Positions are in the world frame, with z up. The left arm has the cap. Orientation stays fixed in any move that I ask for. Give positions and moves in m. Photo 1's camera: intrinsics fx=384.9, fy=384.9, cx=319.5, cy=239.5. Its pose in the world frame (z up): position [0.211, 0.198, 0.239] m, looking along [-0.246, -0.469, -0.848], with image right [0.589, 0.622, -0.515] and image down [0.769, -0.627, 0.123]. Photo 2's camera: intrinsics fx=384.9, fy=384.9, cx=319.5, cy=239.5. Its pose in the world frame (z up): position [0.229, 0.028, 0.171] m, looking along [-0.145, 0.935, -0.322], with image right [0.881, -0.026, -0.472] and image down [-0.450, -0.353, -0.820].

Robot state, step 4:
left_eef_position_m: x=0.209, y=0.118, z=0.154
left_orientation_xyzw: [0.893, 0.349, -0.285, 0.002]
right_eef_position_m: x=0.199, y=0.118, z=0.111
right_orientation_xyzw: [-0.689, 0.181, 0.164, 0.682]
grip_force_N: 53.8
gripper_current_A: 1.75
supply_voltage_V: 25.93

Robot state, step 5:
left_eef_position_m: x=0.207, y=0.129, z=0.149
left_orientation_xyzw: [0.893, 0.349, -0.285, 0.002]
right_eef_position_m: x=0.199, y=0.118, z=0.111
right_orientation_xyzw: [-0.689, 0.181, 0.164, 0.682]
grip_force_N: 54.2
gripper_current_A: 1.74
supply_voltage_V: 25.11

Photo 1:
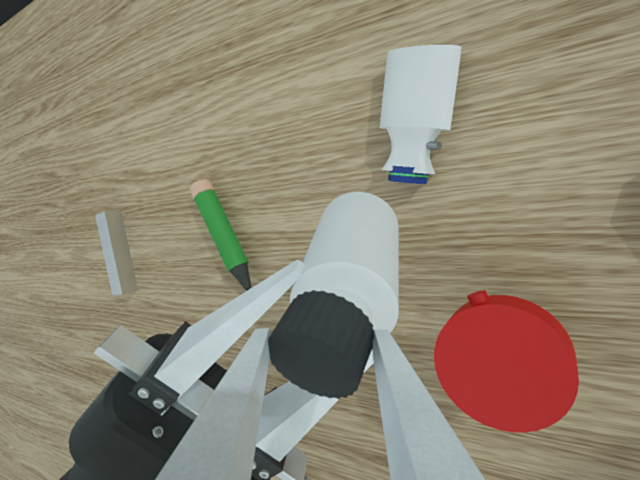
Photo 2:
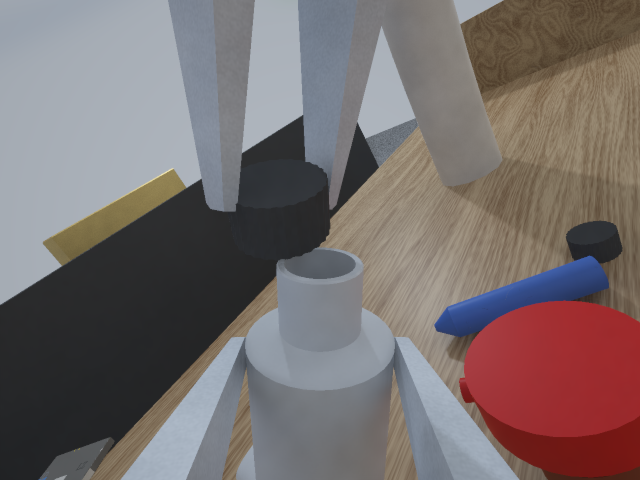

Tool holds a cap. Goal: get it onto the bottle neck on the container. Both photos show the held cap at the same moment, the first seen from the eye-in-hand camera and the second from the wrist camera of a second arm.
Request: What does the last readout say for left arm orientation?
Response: [0.893, 0.349, -0.285, 0.002]

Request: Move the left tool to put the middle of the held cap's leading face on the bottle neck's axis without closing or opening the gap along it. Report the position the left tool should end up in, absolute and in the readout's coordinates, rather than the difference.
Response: x=0.216, y=0.117, z=0.144

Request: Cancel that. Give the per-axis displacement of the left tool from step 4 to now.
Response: x=-0.002, y=0.011, z=-0.005

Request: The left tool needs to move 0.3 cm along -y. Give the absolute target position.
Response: x=0.207, y=0.126, z=0.149
